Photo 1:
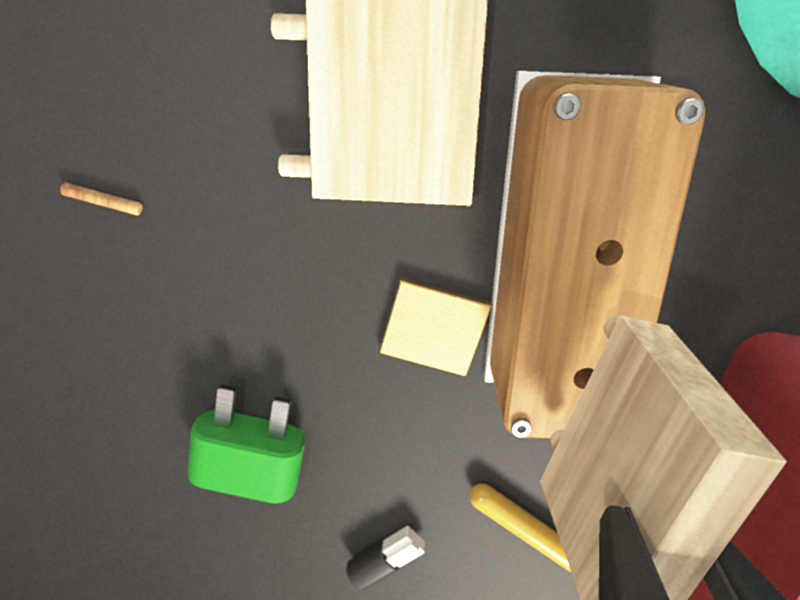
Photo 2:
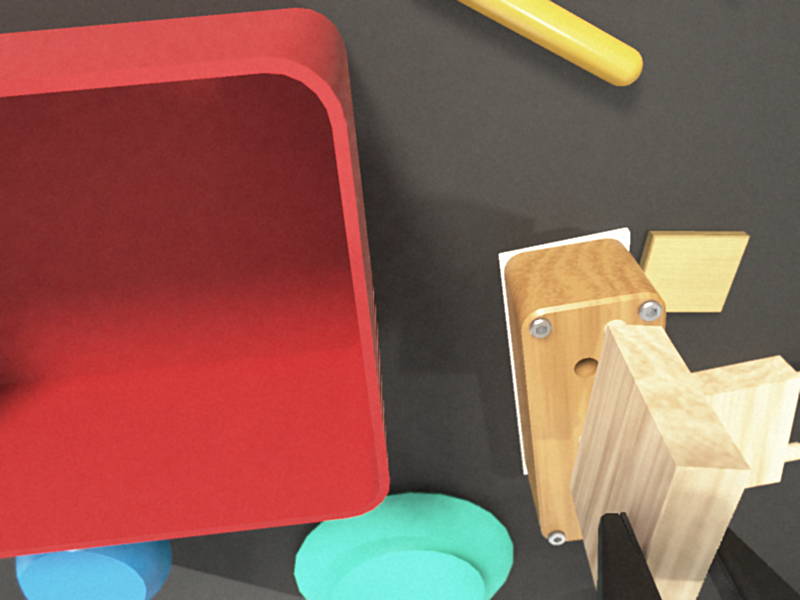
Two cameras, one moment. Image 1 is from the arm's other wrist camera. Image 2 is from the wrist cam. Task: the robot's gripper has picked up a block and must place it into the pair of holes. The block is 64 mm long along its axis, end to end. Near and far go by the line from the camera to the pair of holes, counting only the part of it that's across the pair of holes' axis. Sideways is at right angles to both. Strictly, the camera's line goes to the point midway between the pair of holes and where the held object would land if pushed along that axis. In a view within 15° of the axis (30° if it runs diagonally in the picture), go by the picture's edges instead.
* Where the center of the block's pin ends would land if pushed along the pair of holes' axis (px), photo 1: [579, 371]
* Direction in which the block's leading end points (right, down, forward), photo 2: [0.04, -0.49, 0.87]
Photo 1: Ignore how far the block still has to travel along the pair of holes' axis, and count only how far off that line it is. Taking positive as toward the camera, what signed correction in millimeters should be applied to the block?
+14 mm
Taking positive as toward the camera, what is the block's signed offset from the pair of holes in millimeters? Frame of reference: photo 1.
-14 mm
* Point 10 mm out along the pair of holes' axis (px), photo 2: [596, 438]
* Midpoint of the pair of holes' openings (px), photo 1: [597, 318]
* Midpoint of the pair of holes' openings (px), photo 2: [588, 416]
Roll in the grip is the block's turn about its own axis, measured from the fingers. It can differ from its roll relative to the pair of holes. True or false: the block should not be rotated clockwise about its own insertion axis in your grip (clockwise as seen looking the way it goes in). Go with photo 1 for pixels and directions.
True
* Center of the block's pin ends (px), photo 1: [586, 383]
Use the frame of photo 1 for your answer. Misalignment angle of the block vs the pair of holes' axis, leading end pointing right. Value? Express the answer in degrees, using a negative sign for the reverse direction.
0
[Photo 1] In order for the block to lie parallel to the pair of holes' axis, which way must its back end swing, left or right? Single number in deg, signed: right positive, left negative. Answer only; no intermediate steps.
0
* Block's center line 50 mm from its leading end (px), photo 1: [654, 510]
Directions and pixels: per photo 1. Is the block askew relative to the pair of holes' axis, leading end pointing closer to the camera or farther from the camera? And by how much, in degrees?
Closer, 4 deg
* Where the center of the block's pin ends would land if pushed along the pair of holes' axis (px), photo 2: [594, 372]
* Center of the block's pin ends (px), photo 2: [601, 387]
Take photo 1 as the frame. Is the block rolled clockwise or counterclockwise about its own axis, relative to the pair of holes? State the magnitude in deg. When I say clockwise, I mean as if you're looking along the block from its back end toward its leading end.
Clockwise, 12 deg
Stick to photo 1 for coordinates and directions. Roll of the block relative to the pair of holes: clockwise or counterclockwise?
Clockwise
